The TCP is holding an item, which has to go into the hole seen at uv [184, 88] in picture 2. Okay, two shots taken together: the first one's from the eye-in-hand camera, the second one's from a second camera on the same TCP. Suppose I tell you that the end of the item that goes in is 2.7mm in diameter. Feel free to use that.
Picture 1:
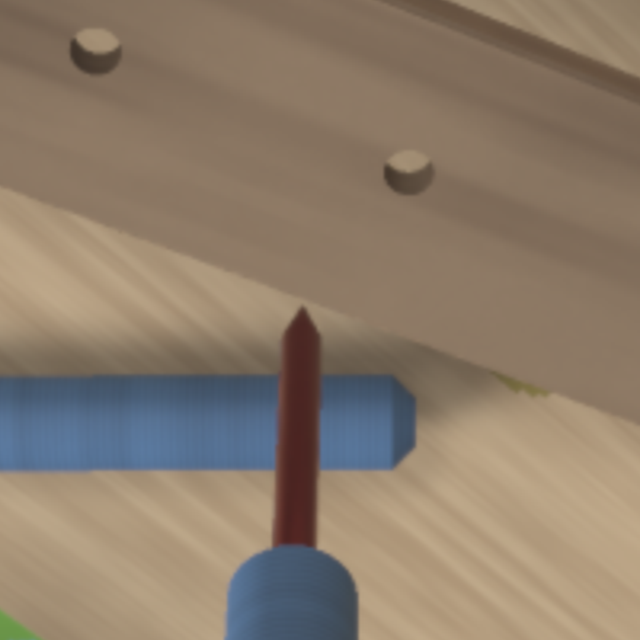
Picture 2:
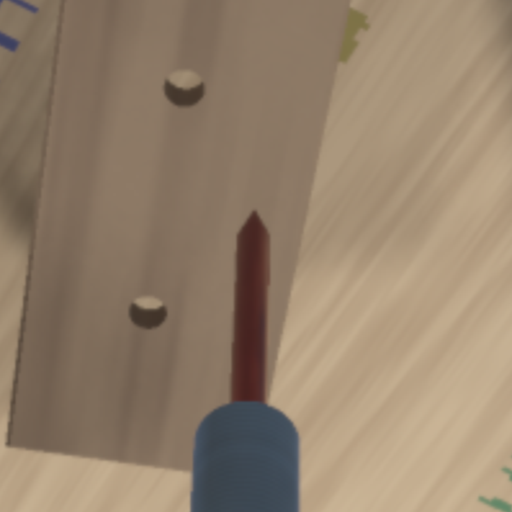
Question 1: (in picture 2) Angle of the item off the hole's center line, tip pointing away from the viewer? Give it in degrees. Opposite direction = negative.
0.0

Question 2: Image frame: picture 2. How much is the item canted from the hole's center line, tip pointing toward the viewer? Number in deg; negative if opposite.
0.0

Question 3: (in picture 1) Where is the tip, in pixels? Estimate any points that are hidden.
(302, 308)

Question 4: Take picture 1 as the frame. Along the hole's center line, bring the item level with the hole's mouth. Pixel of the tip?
(305, 230)

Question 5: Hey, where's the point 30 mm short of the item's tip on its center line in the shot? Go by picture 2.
(247, 430)

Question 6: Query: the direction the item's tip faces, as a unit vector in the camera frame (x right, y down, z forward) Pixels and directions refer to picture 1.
[0.03, -0.62, 0.78]

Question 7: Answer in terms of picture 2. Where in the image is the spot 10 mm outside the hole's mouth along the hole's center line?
(179, 148)

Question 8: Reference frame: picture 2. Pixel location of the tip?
(254, 212)

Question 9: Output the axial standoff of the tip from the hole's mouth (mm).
10.2 mm

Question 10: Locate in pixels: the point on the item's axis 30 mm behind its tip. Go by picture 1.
(293, 580)

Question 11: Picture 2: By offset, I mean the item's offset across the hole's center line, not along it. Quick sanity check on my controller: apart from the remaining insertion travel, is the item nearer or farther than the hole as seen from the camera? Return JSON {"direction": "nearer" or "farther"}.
{"direction": "farther"}

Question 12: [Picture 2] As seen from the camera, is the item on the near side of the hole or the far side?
far

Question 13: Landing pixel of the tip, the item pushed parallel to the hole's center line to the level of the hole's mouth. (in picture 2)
(256, 149)

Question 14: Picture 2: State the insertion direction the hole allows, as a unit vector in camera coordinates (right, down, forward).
[0.03, -0.62, 0.78]

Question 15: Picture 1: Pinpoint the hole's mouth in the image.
(409, 173)

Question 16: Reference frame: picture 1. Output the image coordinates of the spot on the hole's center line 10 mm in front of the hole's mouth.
(410, 248)
